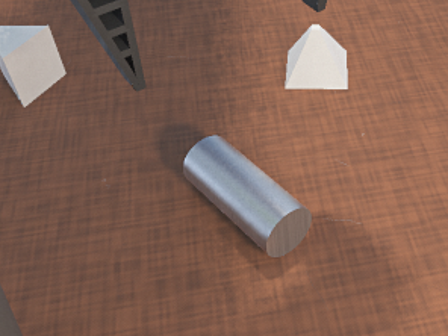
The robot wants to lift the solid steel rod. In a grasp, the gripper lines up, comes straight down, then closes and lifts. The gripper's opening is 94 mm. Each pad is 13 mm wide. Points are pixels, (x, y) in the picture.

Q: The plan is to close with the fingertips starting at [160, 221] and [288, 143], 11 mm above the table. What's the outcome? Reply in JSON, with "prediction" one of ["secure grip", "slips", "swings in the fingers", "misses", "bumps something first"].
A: {"prediction": "secure grip"}
